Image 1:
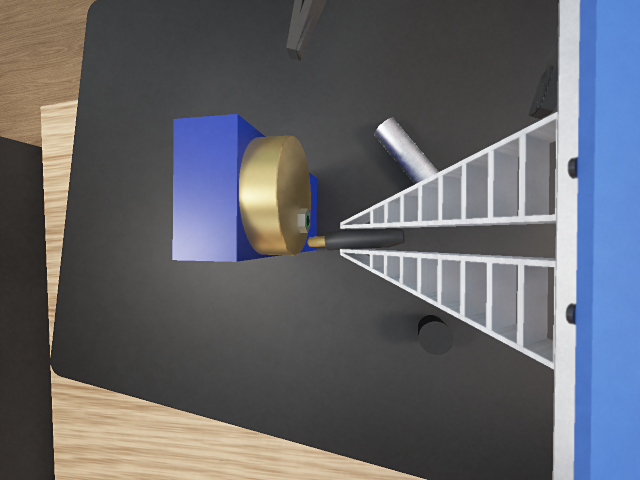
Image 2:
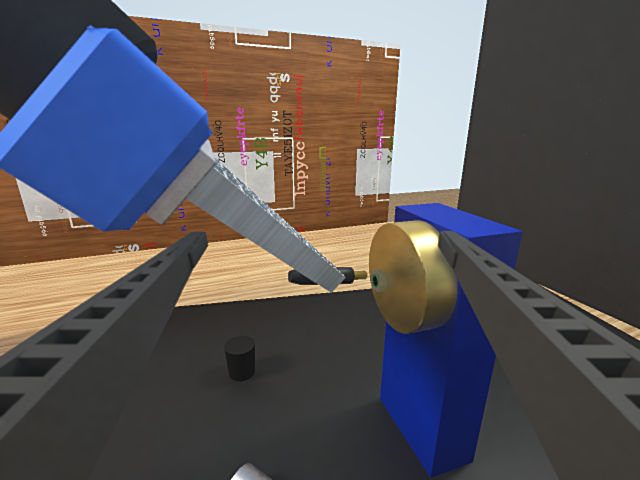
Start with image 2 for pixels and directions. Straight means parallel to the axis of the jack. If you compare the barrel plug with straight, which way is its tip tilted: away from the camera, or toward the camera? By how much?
Away from the camera, 8 degrees

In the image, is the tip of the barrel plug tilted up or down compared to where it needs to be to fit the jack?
down

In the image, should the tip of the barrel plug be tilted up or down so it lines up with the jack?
up

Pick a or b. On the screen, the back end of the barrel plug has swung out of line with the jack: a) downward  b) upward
b

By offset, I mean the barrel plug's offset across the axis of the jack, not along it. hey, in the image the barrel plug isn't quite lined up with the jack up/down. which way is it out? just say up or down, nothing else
up

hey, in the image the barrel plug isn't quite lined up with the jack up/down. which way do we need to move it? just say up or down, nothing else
down

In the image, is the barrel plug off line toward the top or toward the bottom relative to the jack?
Toward the top

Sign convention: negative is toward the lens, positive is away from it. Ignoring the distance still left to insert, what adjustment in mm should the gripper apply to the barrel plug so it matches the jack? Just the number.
-11

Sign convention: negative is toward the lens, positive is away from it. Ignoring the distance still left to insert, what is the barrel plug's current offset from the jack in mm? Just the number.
11
